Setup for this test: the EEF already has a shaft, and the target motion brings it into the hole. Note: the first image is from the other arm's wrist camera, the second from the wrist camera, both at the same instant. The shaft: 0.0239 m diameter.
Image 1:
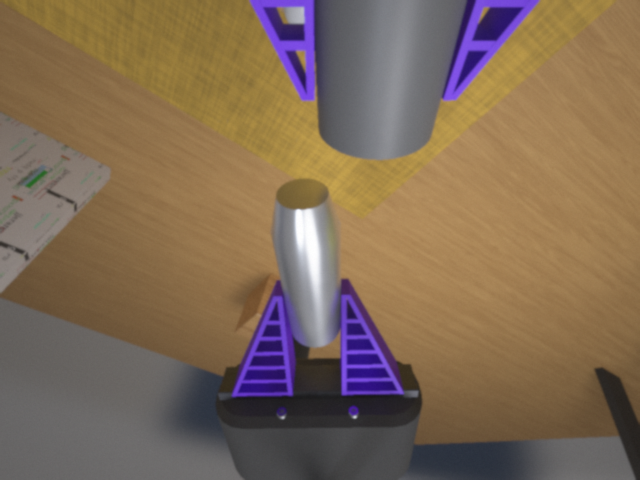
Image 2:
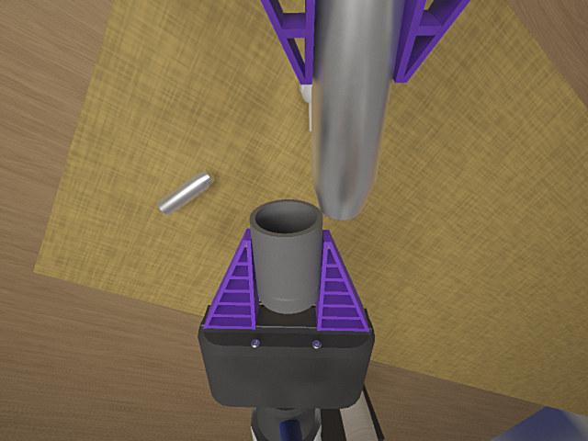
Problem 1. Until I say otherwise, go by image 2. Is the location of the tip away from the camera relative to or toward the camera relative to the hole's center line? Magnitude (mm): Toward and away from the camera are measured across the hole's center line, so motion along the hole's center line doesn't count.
Toward, 14.2 mm
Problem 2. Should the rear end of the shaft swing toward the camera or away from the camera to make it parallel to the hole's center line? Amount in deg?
Away, 5 degrees
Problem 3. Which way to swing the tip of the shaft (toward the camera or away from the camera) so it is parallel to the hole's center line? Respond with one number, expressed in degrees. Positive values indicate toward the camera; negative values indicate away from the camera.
5
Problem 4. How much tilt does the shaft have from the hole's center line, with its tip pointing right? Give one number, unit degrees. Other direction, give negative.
0
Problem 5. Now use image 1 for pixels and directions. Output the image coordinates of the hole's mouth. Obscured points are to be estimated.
(374, 126)
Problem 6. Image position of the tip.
(302, 193)
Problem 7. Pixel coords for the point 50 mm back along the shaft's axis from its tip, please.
(312, 290)
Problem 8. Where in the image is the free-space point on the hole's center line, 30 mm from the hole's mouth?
(366, 198)
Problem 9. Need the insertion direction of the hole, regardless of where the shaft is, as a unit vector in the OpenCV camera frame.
[-0.04, -0.64, -0.76]
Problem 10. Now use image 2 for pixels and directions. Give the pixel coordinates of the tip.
(340, 207)
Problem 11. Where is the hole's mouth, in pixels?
(286, 216)
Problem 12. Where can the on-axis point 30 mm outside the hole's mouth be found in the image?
(283, 153)
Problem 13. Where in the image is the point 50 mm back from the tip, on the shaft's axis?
(352, 67)
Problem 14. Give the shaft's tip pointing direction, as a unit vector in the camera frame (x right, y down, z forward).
[0.03, 0.80, 0.60]
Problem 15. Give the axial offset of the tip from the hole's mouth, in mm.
12.7 mm
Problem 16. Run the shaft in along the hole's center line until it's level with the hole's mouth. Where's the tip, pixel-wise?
(338, 234)
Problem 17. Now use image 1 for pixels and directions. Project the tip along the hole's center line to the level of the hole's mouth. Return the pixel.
(298, 158)
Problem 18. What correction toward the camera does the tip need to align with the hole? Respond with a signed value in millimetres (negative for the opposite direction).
-16.4
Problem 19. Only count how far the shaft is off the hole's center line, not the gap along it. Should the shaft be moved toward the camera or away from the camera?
away from the camera
